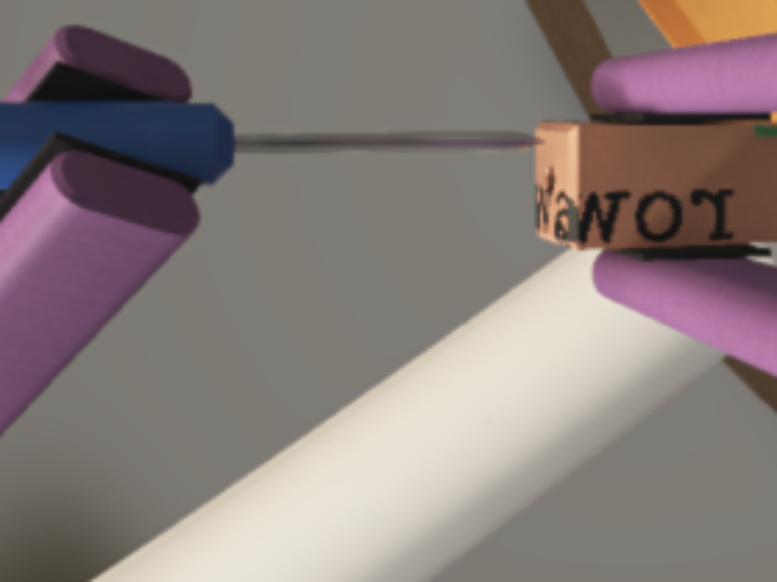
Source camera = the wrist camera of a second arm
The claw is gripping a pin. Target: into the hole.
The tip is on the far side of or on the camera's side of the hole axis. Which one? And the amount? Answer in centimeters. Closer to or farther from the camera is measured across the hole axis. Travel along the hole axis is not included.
Camera's side, 0.34 cm
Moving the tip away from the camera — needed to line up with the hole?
Yes
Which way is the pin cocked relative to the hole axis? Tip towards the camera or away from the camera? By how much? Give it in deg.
0 deg
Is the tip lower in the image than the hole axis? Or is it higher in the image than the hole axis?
Higher
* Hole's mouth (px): (549, 178)
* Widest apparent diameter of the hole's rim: 28 px
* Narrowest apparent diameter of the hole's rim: 9 px
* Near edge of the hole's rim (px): (554, 178)
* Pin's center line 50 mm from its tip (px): (76, 145)
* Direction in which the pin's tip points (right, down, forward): [0.93, 0.00, 0.37]
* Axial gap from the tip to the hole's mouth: 0.16 cm
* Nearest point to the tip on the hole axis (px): (536, 178)
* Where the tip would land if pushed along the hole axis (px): (558, 141)
